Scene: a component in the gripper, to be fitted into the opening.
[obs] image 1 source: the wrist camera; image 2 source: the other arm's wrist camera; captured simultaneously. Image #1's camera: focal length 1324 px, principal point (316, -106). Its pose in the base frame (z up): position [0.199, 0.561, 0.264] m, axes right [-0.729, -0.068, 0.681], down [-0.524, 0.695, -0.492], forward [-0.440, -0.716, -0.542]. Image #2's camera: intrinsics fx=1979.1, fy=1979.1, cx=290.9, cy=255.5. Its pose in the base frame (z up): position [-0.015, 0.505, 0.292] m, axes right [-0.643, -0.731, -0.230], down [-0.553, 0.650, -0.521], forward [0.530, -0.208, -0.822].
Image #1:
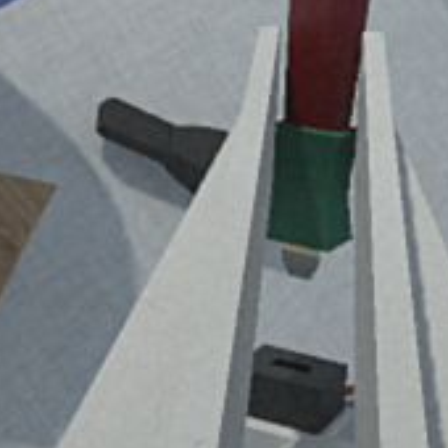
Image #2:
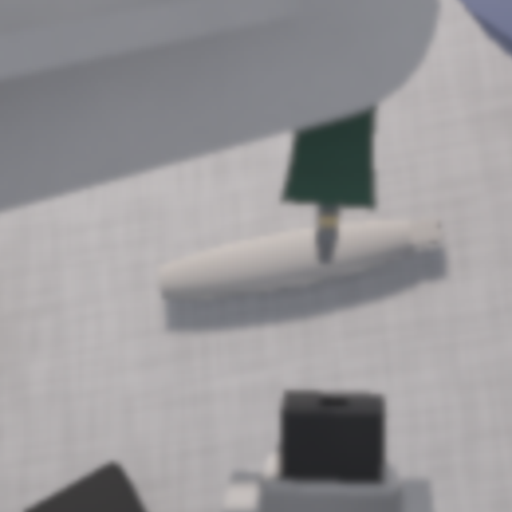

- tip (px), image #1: (300, 277)
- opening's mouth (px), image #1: (291, 365)
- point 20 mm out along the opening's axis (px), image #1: (302, 232)
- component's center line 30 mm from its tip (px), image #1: (321, 73)
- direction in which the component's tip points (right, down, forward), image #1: [-0.10, 0.99, 0.02]
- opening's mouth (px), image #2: (333, 401)
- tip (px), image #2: (325, 262)
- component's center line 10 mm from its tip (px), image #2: (333, 161)
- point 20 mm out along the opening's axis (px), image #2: (341, 200)
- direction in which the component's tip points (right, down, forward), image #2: [-0.08, 0.99, 0.08]
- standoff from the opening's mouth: 13.9 mm
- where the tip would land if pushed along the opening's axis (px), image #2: (319, 402)
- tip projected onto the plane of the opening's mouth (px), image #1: (293, 370)
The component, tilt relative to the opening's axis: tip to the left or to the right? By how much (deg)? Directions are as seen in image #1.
left, 1.1°
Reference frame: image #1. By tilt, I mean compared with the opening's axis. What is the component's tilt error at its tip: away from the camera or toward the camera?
The tip is off by 2.0° toward the camera.
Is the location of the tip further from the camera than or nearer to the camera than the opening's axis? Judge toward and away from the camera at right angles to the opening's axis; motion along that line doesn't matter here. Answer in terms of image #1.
nearer
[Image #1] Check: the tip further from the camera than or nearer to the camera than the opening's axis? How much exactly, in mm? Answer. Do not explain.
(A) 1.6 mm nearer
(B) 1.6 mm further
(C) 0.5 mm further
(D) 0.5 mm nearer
A
